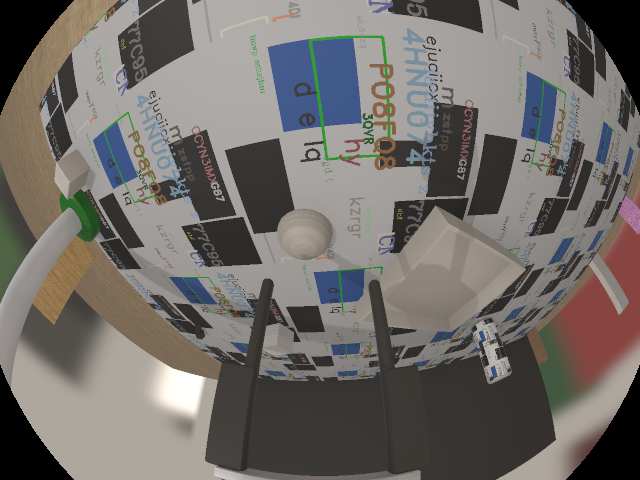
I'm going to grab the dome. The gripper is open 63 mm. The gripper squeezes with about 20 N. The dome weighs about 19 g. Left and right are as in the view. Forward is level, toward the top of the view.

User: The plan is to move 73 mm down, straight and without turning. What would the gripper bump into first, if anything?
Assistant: The dome

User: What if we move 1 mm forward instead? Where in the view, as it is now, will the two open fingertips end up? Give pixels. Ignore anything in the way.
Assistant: [273, 281] and [368, 283]

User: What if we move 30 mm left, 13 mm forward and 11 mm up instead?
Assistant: [221, 280] and [323, 285]

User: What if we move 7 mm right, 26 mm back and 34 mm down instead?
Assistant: [292, 270] and [365, 271]

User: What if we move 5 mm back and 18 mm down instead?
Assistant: [279, 267] and [364, 269]
